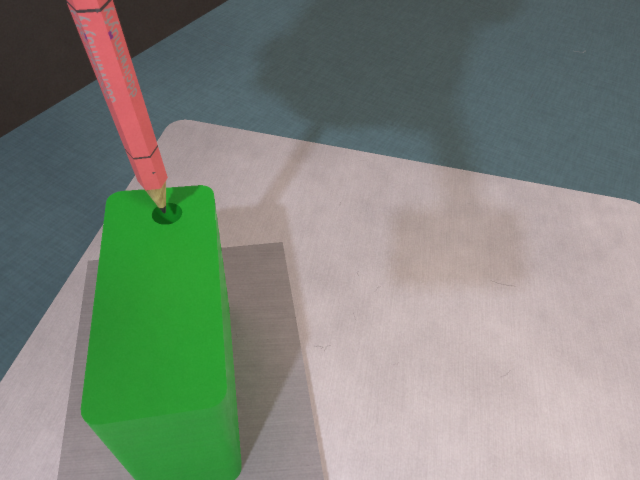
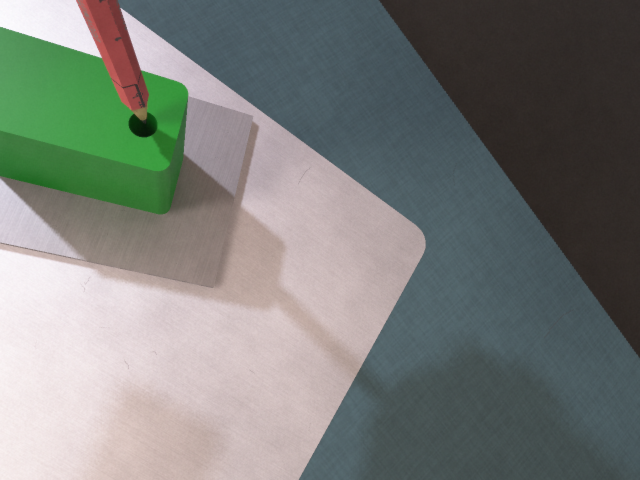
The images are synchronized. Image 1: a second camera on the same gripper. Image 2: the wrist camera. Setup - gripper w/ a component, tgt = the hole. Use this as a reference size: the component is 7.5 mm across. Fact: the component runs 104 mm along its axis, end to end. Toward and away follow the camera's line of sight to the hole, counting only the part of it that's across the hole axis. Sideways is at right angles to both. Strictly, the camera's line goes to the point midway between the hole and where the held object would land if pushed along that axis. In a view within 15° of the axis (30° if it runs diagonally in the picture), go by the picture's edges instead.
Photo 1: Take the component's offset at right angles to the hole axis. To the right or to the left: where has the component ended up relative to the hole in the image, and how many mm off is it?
To the left, 0.6 mm
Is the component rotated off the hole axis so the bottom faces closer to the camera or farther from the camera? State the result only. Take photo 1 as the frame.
Farther
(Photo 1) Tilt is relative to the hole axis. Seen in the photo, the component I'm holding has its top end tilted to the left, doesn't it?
Yes
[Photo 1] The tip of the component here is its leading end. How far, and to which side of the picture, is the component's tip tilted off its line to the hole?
3° to the right
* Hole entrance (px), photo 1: [167, 213]
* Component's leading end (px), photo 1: [164, 212]
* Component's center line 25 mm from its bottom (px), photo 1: [143, 152]
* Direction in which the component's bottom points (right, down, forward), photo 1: [-0.07, 0.53, 0.85]
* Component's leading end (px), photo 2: [144, 122]
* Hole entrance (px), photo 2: [143, 124]
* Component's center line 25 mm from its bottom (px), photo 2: [127, 78]
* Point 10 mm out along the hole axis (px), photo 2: [141, 110]
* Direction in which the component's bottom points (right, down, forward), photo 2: [-0.17, 0.22, 0.96]
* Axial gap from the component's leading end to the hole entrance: 0.2 mm
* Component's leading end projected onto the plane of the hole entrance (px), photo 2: [145, 122]
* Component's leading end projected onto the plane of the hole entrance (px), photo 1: [164, 212]
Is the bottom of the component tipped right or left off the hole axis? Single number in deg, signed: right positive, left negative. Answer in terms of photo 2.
6
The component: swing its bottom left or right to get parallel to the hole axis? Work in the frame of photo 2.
Left
